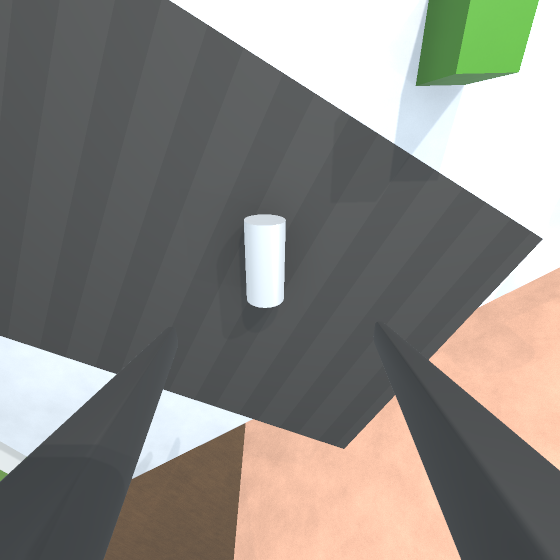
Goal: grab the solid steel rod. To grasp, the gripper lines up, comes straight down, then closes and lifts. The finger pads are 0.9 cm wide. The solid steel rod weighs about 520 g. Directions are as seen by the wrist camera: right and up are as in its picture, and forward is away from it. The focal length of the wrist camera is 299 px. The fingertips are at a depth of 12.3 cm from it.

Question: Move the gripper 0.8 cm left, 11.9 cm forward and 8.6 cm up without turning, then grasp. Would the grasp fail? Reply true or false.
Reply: true
